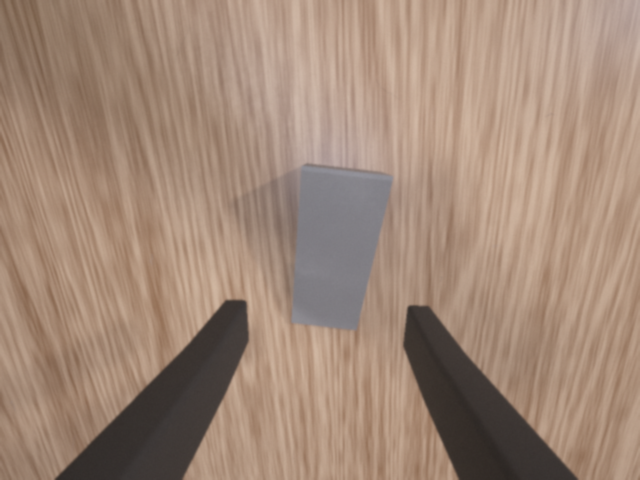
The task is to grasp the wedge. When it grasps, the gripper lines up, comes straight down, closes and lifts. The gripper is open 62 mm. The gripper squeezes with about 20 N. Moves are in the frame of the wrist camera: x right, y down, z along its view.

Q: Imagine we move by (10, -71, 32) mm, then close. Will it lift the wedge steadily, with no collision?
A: Yes

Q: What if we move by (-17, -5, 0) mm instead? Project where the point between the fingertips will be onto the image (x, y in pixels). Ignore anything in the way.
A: (283, 311)

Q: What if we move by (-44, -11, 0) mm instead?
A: (214, 297)

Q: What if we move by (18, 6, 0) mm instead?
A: (372, 340)
